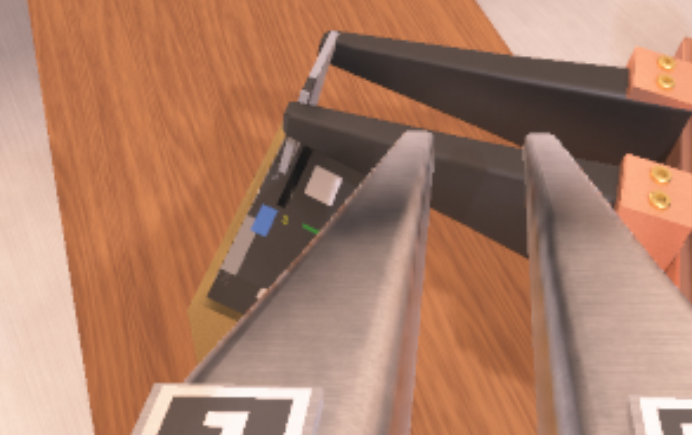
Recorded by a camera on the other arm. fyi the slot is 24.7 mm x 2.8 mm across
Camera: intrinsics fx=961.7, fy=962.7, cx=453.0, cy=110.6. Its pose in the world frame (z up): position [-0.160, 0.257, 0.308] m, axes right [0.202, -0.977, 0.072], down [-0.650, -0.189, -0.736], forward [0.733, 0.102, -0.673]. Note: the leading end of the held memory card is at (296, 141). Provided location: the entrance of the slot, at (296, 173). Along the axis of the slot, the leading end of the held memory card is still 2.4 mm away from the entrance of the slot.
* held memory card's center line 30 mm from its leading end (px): (319, 65)
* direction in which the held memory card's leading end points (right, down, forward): [-0.30, 0.65, 0.70]
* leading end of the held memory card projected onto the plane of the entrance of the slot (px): (293, 146)
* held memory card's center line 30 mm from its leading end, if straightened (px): (335, 70)

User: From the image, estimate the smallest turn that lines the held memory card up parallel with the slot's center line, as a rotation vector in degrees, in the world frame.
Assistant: [8, 1, 1]

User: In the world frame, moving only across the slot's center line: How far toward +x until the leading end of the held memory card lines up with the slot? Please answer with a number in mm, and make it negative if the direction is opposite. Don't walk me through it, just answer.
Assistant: -8.3

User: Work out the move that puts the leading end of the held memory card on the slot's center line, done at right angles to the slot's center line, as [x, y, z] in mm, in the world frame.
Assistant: [-8.3, -3.5, -1.4]

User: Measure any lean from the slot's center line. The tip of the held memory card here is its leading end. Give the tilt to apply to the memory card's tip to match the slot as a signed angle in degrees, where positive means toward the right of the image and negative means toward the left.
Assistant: -8°

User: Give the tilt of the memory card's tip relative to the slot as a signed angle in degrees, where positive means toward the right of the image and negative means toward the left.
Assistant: +8°

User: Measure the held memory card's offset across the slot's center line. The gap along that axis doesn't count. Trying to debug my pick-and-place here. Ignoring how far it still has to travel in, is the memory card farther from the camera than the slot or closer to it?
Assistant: Farther

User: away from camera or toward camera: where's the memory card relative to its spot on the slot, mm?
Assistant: away from camera, 8.1 mm

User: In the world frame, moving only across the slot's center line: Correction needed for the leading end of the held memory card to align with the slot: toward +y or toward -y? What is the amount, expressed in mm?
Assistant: -y, 3.5 mm

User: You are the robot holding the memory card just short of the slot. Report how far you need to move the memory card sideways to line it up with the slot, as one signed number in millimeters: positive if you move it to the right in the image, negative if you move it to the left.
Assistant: +4.2 mm
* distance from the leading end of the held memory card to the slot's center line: 9.1 mm
